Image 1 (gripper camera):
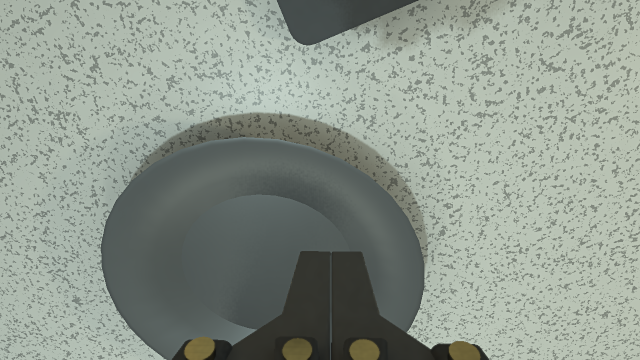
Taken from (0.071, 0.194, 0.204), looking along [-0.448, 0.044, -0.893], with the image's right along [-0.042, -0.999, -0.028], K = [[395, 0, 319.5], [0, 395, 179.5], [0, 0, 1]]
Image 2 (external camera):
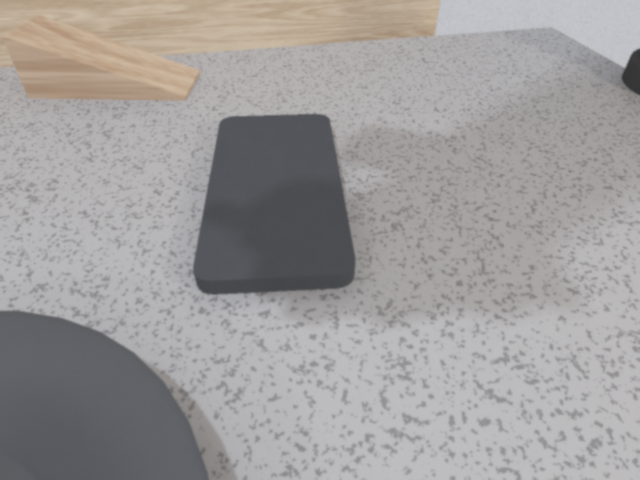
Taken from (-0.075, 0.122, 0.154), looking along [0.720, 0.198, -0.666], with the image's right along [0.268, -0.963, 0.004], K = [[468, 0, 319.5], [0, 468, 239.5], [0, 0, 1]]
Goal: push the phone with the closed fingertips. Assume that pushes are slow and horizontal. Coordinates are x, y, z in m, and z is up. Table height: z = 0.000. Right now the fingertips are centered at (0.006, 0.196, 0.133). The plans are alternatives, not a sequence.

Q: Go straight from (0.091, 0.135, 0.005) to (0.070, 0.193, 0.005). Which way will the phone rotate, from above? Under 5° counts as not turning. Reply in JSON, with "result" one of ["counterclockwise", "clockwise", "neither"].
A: {"result": "clockwise"}

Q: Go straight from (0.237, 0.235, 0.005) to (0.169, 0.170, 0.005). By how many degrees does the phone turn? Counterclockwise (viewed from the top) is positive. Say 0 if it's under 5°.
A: -28

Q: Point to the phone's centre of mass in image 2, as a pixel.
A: (275, 185)

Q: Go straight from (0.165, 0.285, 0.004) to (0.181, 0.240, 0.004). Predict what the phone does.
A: It slides, and turns clockwise by about 15° (seen from above).

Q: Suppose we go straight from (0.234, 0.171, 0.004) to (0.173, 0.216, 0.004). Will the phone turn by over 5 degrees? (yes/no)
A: yes

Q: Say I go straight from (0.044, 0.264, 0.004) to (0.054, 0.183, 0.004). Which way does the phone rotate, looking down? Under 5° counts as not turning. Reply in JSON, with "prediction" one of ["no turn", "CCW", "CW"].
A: {"prediction": "CCW"}

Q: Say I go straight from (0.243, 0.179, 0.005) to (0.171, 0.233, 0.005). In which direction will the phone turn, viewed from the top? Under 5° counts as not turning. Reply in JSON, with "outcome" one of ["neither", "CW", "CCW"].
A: {"outcome": "CCW"}

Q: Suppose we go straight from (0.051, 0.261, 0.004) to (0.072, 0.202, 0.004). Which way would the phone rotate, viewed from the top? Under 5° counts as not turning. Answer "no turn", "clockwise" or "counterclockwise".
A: counterclockwise

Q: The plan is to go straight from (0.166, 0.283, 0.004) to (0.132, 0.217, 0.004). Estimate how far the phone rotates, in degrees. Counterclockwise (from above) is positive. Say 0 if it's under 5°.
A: -22

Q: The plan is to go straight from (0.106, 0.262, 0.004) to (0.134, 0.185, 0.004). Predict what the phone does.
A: It slides, and turns clockwise by about 25° (seen from above).
